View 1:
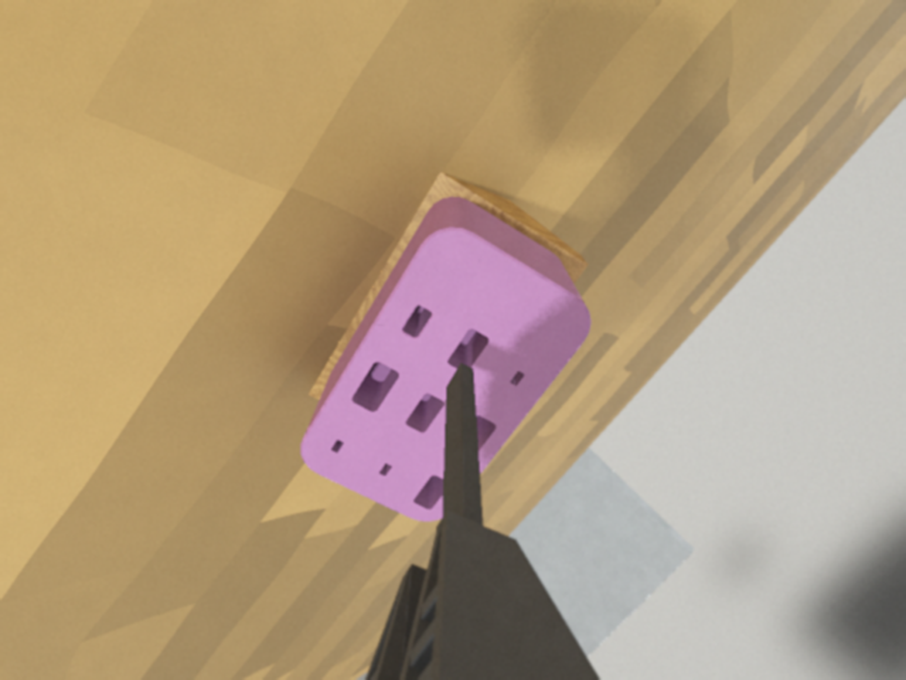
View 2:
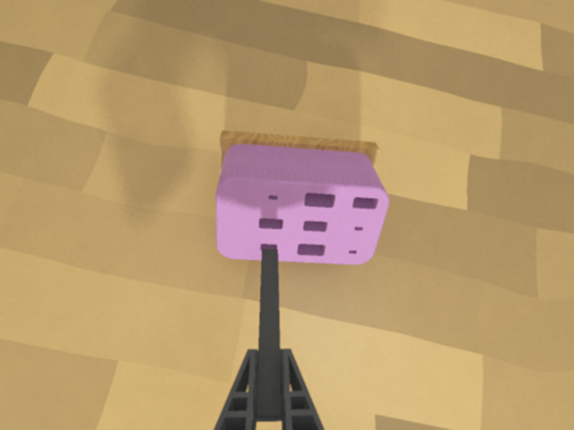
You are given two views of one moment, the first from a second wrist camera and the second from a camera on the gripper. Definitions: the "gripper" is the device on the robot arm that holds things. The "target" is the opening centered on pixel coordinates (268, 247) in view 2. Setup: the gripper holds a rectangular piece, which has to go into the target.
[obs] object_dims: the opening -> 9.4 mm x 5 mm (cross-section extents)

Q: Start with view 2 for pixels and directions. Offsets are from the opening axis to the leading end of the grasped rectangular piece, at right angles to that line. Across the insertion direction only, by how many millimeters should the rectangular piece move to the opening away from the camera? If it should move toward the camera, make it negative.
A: +14 mm
